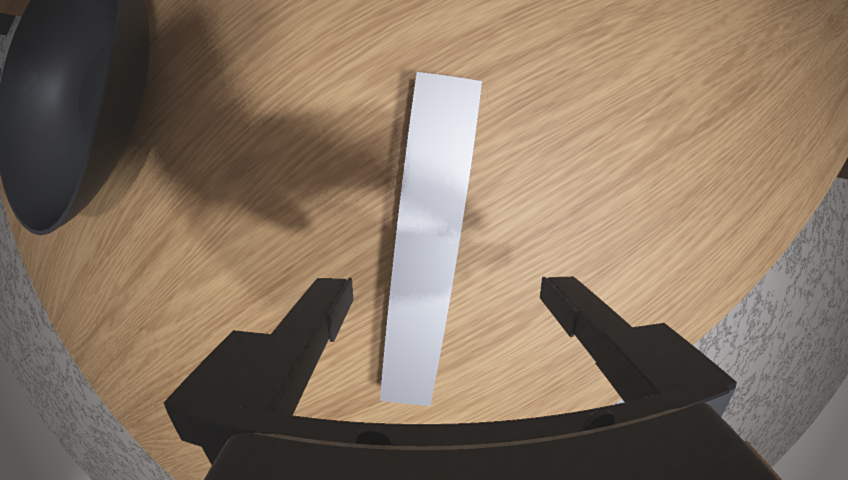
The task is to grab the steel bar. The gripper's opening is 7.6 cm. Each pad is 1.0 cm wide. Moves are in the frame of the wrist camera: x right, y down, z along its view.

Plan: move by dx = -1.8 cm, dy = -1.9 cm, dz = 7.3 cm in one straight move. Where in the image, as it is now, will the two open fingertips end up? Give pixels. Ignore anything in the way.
(349, 241) and (472, 240)

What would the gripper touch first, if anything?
The table

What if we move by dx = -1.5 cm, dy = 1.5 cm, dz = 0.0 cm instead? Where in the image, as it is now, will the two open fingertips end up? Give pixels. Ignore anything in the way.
(318, 322) and (504, 323)

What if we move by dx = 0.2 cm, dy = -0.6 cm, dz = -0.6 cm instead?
(354, 275) and (549, 274)

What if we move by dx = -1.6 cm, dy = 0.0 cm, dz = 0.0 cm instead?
(315, 287) and (502, 288)

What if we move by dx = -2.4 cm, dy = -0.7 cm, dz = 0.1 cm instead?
(297, 270) and (483, 271)
